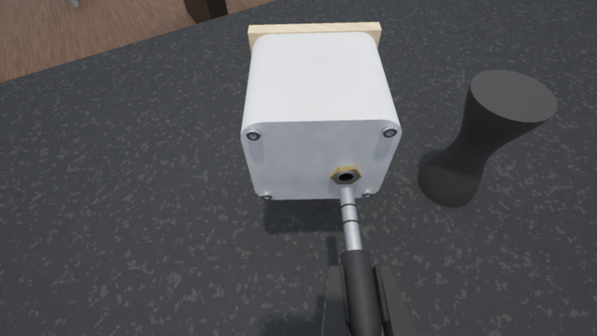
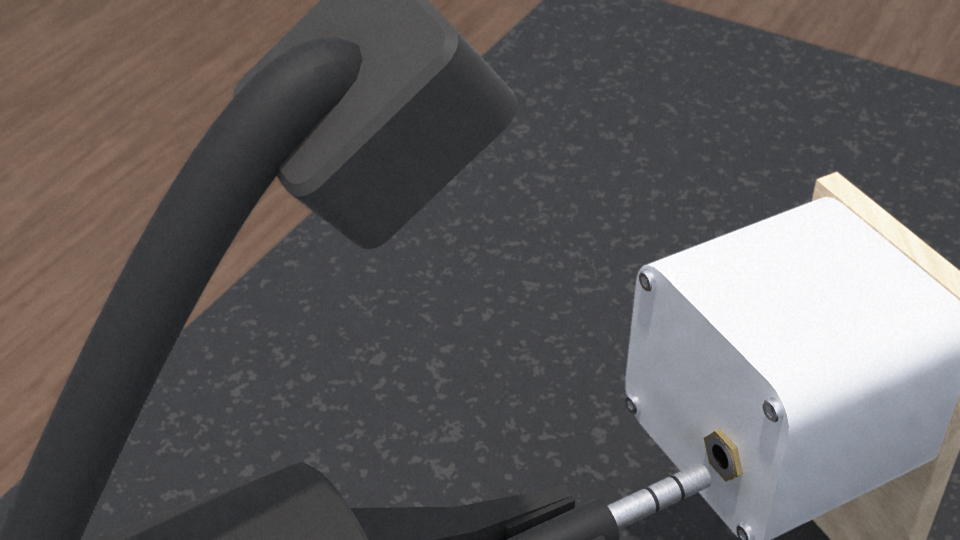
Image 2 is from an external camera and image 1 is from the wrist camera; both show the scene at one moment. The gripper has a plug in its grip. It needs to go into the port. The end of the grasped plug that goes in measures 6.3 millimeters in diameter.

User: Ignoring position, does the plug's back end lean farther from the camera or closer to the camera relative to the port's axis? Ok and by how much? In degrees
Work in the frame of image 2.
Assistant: 0 degrees
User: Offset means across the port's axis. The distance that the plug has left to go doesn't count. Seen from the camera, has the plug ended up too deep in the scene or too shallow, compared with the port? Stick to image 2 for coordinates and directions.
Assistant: Too deep
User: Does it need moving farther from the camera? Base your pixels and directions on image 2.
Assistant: No.
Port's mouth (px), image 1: (346, 177)
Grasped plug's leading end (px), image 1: (345, 189)
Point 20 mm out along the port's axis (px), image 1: (351, 218)
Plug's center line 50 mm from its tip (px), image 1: (362, 311)
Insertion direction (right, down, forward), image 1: [-0.01, -0.81, 0.58]
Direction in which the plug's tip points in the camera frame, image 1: [-0.02, -0.81, 0.58]
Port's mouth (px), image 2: (720, 456)
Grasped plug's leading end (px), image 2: (706, 473)
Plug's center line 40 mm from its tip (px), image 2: (570, 537)
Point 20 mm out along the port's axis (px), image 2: (653, 487)
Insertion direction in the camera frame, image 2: [0.88, -0.32, 0.36]
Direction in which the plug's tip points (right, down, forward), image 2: [0.87, -0.32, 0.37]
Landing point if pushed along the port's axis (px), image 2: (718, 468)
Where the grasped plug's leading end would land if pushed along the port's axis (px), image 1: (345, 182)
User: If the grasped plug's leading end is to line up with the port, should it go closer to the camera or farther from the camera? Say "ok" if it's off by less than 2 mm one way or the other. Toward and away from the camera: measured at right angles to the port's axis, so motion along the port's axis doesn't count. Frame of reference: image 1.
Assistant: Closer
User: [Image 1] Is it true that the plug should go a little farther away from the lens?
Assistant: No
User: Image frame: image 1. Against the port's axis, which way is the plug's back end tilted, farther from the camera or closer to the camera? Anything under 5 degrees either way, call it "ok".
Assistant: ok
